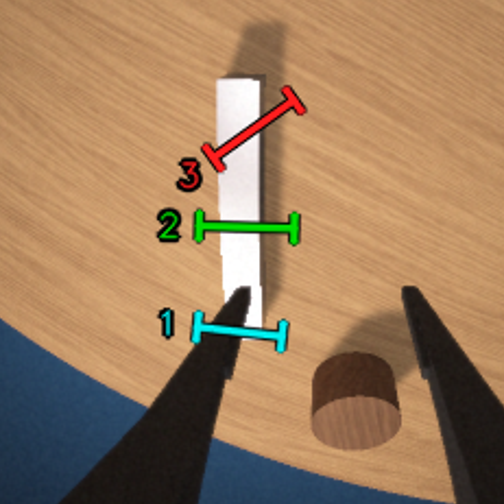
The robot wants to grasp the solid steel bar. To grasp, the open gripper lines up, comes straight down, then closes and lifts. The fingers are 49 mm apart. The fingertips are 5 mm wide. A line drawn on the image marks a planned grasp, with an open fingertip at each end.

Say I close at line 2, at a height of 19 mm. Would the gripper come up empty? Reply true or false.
false
